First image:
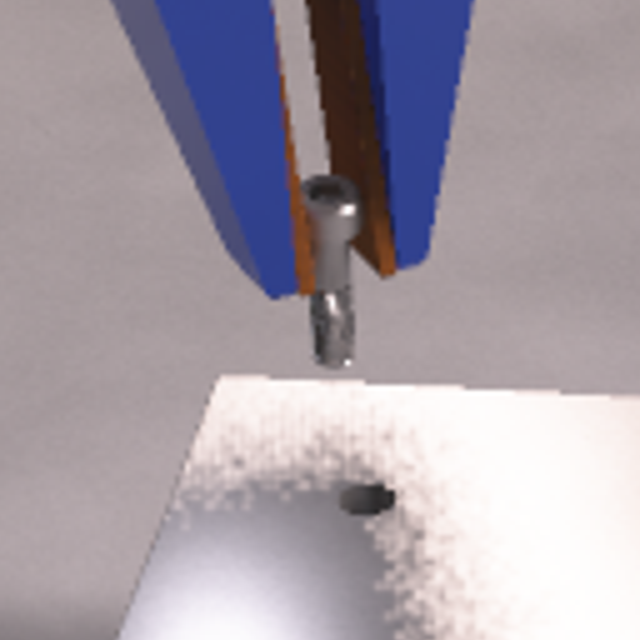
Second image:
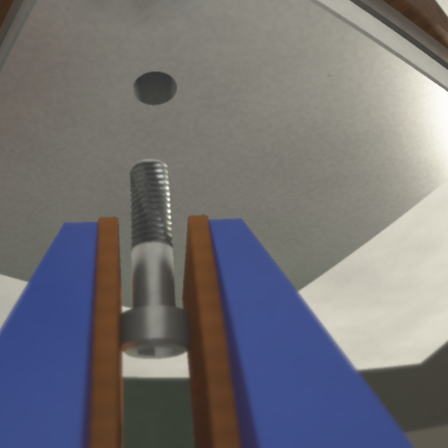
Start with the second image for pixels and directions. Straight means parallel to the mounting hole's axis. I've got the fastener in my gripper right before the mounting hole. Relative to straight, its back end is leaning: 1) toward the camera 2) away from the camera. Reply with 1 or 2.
2
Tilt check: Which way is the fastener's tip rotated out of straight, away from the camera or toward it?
The tip is rotated 9° toward the camera.
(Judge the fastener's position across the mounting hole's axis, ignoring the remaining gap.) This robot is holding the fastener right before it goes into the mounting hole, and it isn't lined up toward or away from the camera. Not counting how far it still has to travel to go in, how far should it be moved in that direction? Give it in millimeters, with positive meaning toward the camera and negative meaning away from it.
-2 mm
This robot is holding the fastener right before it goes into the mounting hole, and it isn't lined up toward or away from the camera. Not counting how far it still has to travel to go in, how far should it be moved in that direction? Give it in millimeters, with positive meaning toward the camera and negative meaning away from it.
-2 mm
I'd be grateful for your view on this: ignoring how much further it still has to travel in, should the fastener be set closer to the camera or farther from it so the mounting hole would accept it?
farther
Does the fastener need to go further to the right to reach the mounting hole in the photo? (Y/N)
Y
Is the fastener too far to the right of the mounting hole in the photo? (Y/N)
N
